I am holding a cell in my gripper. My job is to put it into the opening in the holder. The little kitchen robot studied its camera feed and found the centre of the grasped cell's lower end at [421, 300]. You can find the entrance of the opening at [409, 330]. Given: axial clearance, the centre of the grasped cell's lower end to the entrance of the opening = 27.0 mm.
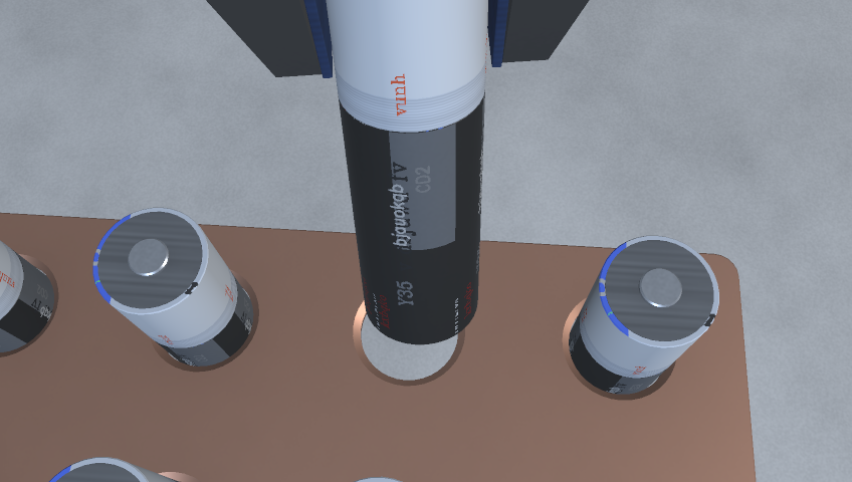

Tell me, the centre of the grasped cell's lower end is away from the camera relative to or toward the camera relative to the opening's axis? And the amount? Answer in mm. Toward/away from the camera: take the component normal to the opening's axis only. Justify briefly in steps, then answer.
Leading end at [421, 300], opening at [409, 330]
Gap along the axis ≈ 27.0 mm
Pushed straight in, it lands at [424, 340]
Its miss has a component of 12.3 px toward the camera
Scale that way ≈ 4.43 px/mm
Offset = 12.3 / 4.43 = 2.8 mm
=> Toward, 2.8 mm
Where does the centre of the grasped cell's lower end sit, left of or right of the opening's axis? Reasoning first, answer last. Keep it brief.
Leading end at [421, 300], opening at [409, 330]
Gap along the axis ≈ 27.0 mm
Pushed straight in, it lands at [424, 340]
Its miss has a component of 14.5 px right
Scale that way ≈ 4.6 px/mm
Offset = 14.5 / 4.6 = 3.2 mm
=> Right
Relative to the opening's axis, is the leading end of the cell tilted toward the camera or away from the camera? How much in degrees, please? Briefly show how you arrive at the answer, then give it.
Leading end at [421, 300]
50 mm back along its center line: [410, 72]
If it were straight, that would be at [410, 173]
The difference has a component of 112.4 px away from the camera
At about 6.42 px/mm, that's 112.4 / 6.42 = 17.5 mm
Its upper end leans asin(17.5 / 50) = 20° that way, so its leading end points toward the camera
=> Toward, 20°
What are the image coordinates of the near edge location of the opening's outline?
[414, 378]
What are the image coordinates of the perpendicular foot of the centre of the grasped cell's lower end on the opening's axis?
[402, 288]
